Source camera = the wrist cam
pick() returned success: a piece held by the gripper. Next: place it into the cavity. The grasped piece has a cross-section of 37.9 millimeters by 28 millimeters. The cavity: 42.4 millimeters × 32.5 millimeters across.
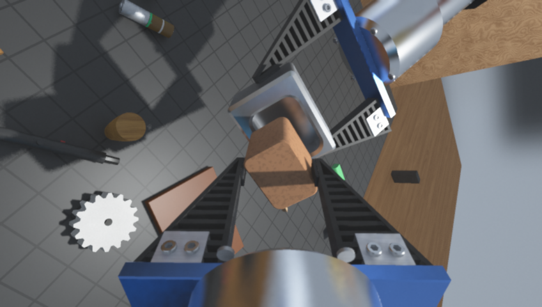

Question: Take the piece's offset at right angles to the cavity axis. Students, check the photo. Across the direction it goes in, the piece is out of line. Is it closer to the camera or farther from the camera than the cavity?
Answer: Farther
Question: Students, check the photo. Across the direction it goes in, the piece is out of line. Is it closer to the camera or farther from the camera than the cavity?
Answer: Farther
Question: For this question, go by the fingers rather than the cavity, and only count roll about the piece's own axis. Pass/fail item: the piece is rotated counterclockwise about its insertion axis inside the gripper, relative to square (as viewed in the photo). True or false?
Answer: True
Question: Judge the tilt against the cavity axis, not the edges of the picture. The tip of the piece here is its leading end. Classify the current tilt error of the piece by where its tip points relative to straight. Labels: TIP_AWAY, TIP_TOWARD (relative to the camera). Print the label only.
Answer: TIP_AWAY
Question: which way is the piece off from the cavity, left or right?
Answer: left
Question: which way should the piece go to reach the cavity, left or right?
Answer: right
